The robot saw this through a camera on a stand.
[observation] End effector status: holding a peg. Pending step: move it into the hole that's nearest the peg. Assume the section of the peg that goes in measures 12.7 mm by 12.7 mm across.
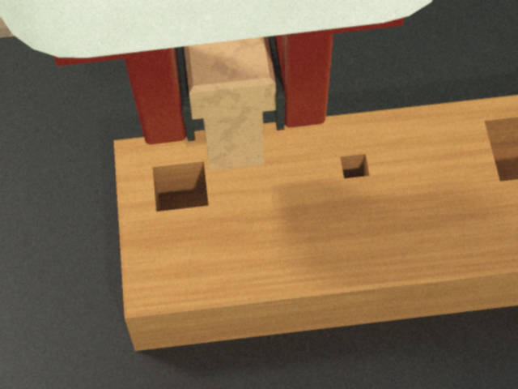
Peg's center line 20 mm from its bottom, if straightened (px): (229, 96)
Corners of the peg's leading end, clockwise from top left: (204, 126), (257, 120), (263, 164), (209, 171)
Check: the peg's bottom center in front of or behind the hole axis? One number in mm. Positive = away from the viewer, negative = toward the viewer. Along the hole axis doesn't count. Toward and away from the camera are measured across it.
-2
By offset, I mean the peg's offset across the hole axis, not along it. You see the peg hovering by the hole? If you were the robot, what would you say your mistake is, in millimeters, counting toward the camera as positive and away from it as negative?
+2 mm
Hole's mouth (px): (180, 186)
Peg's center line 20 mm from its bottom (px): (230, 95)
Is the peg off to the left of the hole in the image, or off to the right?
It's off to the right.
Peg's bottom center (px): (233, 145)
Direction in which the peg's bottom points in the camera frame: [0.02, 0.51, 0.86]
